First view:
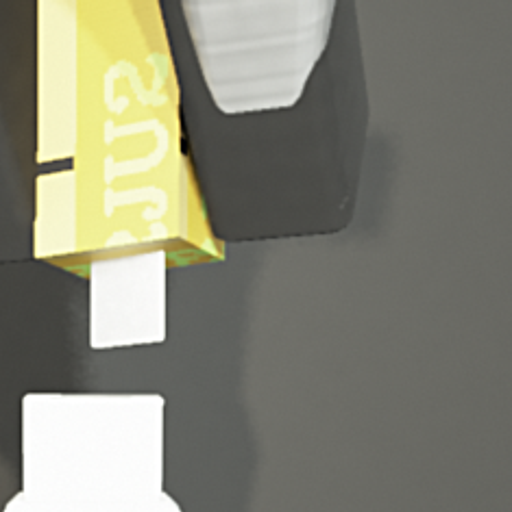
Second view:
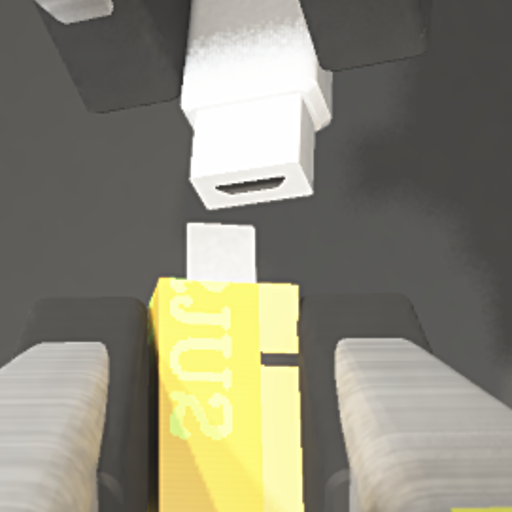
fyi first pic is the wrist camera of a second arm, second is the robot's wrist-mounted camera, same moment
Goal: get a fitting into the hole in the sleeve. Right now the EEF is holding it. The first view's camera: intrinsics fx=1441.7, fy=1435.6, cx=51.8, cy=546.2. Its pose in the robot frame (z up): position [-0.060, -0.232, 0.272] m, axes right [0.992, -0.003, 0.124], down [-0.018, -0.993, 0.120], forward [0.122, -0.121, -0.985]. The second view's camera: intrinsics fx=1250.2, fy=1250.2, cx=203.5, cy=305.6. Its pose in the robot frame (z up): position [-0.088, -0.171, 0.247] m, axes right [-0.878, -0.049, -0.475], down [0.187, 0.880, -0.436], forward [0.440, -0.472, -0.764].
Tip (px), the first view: (130, 345)
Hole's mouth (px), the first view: (93, 397)
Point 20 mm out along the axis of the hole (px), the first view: (94, 125)
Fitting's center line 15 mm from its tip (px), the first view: (130, 150)
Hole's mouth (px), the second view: (251, 186)
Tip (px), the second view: (219, 226)
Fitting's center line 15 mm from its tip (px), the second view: (222, 389)
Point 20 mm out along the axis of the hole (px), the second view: (239, 383)
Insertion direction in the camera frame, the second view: [0.07, -0.86, 0.50]
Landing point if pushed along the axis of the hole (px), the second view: (222, 190)
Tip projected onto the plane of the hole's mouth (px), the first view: (129, 397)
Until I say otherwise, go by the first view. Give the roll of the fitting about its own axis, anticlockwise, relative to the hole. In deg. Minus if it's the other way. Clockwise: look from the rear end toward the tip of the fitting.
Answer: -30
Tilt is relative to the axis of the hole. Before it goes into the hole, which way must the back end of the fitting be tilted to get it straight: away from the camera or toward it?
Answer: The back end must be tilted 13° toward the camera.
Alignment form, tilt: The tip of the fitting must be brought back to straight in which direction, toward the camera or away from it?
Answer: The tip must be brought back 13° away from the camera.
